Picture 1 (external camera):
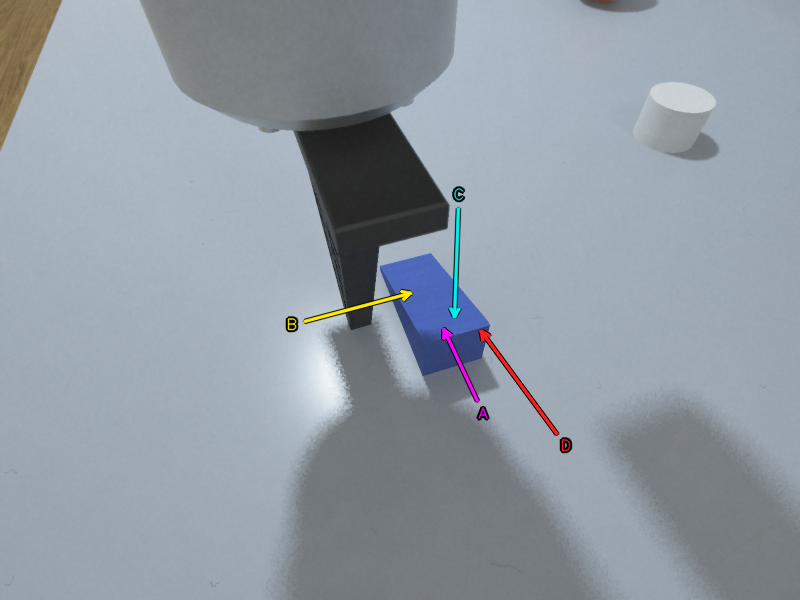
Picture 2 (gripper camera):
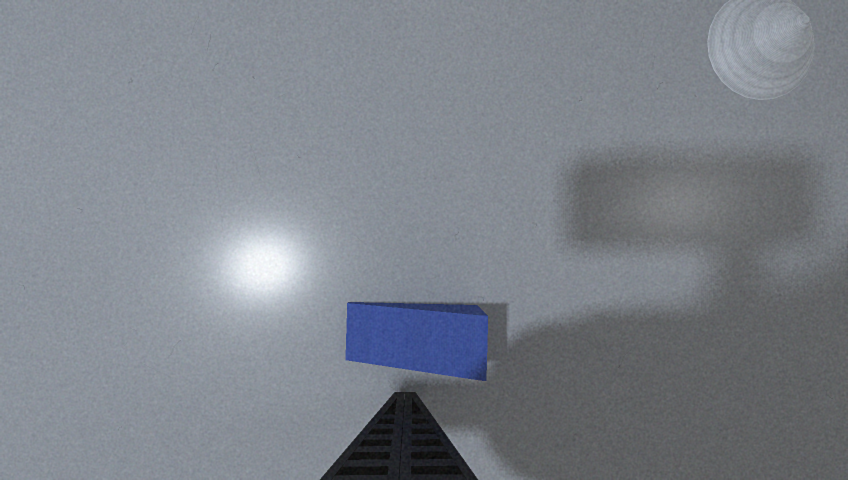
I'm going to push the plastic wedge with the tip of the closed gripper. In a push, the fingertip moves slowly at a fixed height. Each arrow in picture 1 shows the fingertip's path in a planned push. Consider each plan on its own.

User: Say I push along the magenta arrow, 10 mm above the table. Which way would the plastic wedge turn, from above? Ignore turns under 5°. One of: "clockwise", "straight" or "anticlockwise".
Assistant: straight

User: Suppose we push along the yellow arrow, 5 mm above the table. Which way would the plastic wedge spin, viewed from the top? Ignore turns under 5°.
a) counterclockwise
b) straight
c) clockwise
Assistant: c
